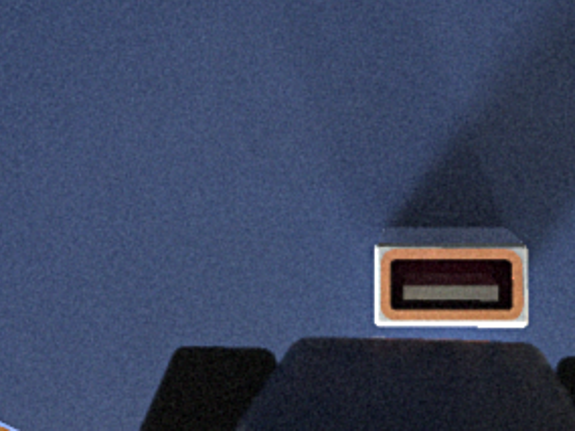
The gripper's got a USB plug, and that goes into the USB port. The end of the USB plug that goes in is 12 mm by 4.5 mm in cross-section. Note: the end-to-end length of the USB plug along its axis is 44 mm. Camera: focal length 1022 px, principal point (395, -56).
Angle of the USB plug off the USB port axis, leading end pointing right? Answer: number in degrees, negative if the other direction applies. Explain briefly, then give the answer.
Leading end at (415, 367)
10 mm back along its center line: (415, 397)
If it were straight, that would be at (415, 397)
The difference has a component of 0.0 px right
At about 14.28 px/mm, that's 0.0 / 14.28 = 0.0 mm
Its rear end leans asin(0.0 / 10) = 0° that way
=> 0
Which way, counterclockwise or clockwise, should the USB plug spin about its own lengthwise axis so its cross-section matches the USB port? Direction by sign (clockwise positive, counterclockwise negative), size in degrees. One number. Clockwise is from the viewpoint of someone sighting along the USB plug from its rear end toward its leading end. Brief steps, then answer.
Across its leading end, its midline runs from (340, 365) to (491, 369)
Matched to the USB port, that would run from (340, 367) to (491, 367)
So it's rolled about 1° clockwise
=> -1
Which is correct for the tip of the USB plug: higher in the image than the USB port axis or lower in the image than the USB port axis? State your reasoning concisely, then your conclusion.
Leading end at (415, 367), USB port at (451, 284)
Gap along the axis ≈ 22.6 mm
Pushed straight in, it lands at (416, 321)
Its miss has a component of 36.4 px down in the image
Scale that way ≈ 10.33 px/mm
Offset = 36.4 / 10.33 = 3.5 mm
=> lower
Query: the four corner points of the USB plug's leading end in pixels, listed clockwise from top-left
(341, 335), (491, 339), (491, 399), (339, 395)
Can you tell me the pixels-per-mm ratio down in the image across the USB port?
10.3
